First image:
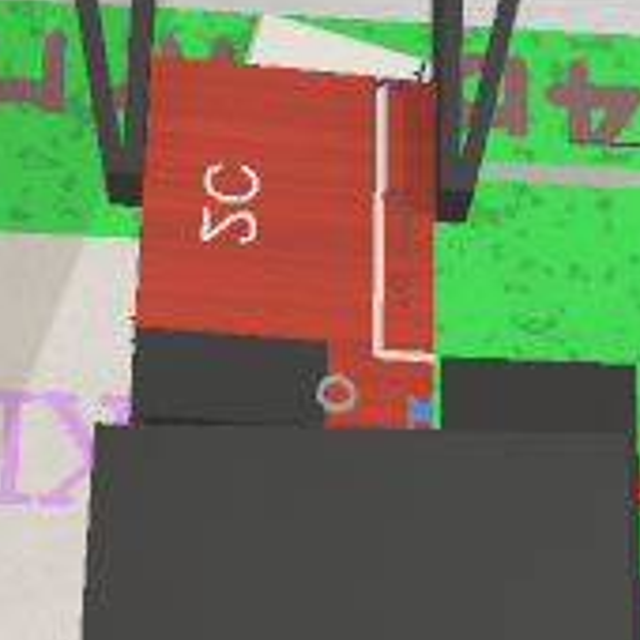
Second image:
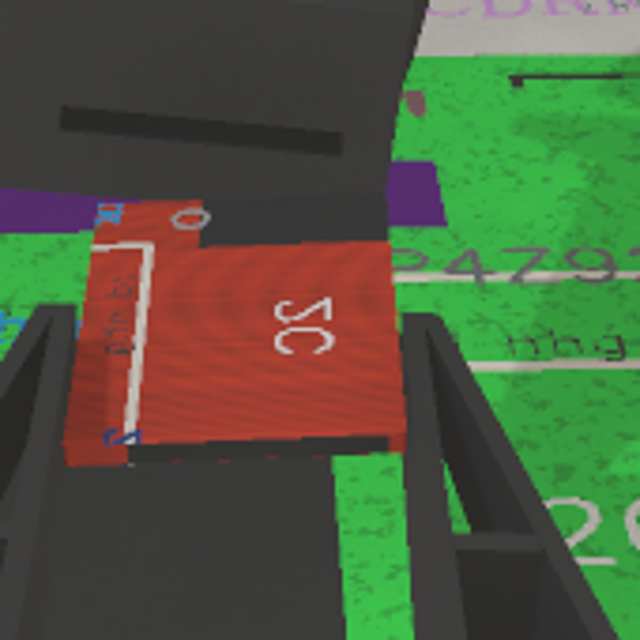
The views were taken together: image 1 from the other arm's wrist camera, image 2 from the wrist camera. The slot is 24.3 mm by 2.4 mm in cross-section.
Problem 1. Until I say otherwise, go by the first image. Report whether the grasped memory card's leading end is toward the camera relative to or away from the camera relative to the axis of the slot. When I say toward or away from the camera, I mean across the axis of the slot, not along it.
away

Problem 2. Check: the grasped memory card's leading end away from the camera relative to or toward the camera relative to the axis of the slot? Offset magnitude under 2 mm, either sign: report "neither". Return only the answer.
away

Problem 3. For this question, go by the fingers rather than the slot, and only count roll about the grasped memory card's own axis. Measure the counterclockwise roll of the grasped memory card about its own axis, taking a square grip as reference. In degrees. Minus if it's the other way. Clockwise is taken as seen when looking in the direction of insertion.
4.7

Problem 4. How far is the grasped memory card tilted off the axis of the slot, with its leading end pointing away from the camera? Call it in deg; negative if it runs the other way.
0.0

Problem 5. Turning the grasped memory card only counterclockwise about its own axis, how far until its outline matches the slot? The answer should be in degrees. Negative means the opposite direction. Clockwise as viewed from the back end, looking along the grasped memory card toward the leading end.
-8.9

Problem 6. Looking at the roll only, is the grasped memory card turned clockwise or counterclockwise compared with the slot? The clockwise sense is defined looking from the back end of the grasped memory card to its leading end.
counterclockwise

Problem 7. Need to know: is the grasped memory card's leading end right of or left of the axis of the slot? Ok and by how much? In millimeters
left, 3.8 mm

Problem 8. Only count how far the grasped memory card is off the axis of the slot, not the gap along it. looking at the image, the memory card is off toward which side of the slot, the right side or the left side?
the left side
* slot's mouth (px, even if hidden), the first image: (329, 486)
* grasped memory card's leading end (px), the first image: (281, 431)
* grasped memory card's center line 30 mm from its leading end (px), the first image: (292, 94)
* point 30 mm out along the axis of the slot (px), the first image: (338, 135)
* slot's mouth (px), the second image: (202, 131)
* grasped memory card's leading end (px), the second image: (242, 207)
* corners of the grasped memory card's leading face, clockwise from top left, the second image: (98, 202), (385, 191), (386, 212), (100, 224)
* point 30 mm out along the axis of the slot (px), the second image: (188, 337)
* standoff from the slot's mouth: 5.7 mm
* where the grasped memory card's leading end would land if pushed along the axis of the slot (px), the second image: (244, 172)
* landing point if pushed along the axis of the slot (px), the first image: (279, 499)
